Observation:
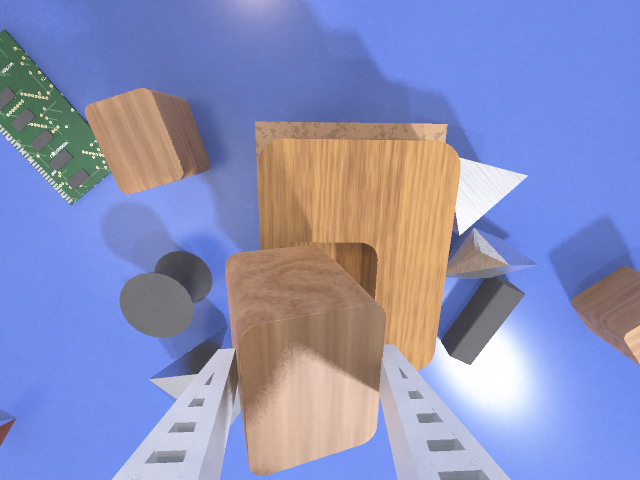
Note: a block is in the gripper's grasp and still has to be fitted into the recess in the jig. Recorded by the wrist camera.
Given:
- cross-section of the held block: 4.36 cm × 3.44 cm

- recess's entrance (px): x=326, y=299
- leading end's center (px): x=279, y=305
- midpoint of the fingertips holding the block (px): x=307, y=359
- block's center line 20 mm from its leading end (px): x=293, y=338
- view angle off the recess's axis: 28°
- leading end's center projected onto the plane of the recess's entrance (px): x=282, y=290
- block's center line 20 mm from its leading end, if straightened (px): x=271, y=339

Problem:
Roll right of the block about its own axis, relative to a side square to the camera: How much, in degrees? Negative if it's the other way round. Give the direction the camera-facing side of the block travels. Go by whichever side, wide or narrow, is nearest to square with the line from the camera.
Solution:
19

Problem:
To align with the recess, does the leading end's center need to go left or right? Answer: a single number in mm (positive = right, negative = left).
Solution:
17.2

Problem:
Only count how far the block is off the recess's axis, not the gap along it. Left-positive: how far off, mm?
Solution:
17.2 mm

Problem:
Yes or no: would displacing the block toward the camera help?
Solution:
No

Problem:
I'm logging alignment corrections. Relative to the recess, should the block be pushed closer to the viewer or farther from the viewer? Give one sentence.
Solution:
It should be pushed farther from the viewer.
